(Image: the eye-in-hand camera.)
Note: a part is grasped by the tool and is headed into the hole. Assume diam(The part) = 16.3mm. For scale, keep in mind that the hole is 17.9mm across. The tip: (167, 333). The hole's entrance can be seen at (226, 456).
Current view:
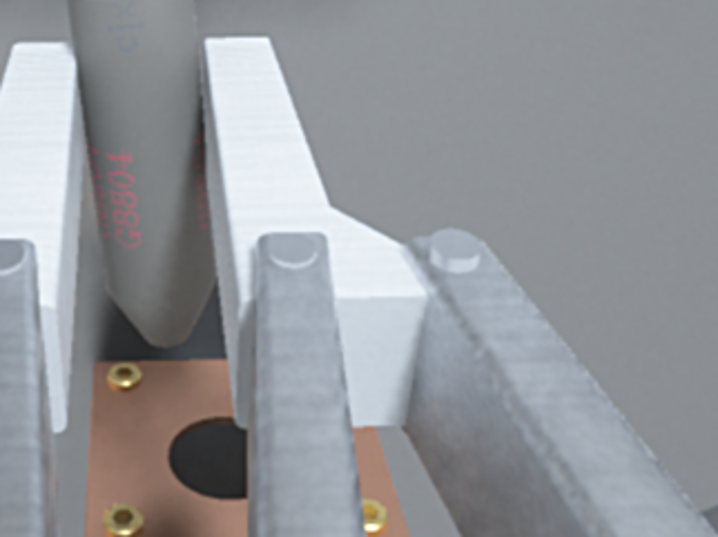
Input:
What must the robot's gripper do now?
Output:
Tilt the part's tail end 4° to the right, pivoting on its tip. Shift the part 8.9 mm to the right and 5.3 mm toward the viewer. Then slide it straight in.
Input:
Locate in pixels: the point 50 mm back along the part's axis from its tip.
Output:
(132, 17)
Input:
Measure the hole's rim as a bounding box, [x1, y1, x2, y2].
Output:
[168, 416, 285, 500]
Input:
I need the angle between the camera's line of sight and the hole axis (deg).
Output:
47°
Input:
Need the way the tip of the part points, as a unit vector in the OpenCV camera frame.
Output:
[0.11, 0.90, 0.42]
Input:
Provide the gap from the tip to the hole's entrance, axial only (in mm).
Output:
18.7 mm
